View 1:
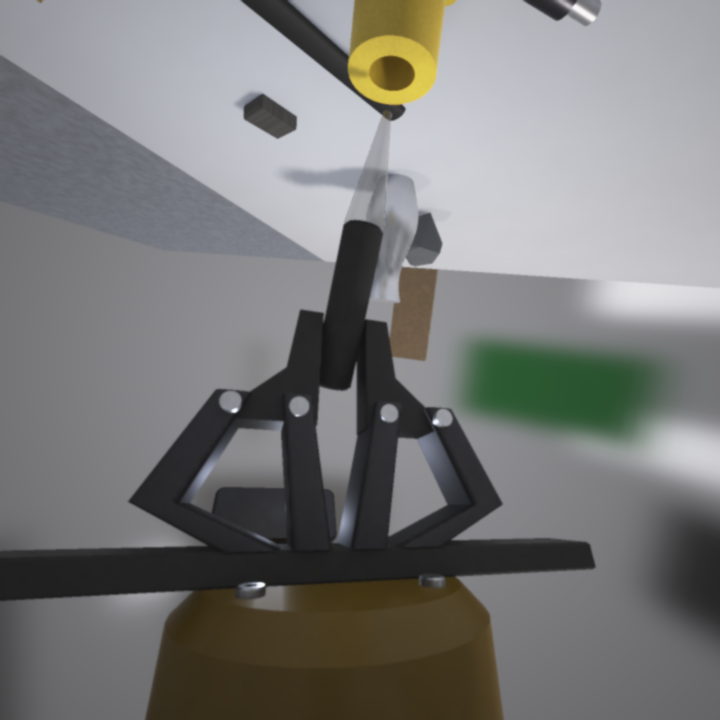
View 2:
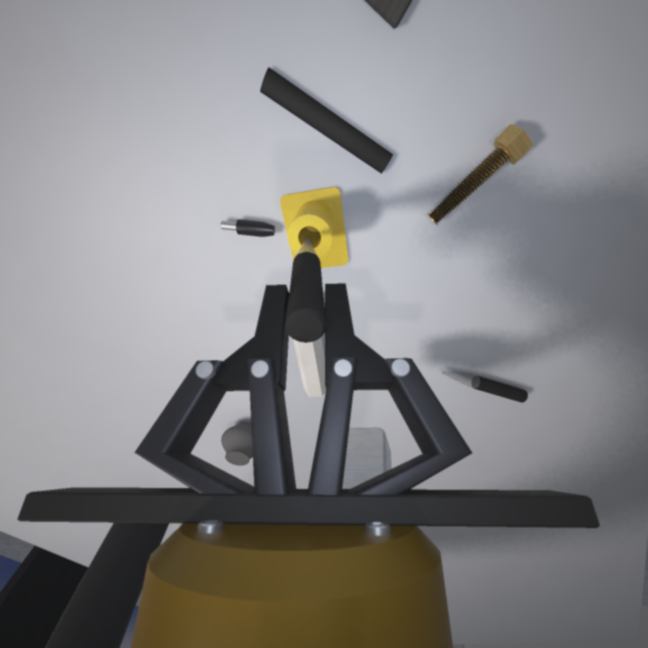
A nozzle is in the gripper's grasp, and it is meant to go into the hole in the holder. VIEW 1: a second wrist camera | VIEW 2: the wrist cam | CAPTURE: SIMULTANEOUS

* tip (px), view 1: [387, 113]
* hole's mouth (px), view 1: [391, 74]
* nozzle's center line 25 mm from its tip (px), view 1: [368, 204]
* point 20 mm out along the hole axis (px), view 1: [383, 153]
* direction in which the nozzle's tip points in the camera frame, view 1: [0.21, -0.97, -0.09]
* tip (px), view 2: [307, 240]
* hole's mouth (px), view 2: [309, 237]
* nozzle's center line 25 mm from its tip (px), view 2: [306, 258]
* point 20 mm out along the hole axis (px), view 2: [305, 251]
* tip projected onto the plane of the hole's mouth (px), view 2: [308, 235]
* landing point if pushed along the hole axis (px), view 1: [391, 78]
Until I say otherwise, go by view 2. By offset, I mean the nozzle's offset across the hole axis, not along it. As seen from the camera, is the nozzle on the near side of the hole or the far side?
near
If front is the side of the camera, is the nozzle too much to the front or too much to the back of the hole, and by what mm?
Too much to the front, 1 mm.
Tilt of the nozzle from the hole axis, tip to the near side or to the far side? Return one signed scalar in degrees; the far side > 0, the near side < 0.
2
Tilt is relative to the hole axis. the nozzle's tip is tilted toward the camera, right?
no
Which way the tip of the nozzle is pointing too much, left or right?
It points too much to the left.
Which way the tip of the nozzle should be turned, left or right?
It should be turned to the right.
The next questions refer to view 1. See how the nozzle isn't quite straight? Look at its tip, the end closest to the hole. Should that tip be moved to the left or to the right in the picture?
Left
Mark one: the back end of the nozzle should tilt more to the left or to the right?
right
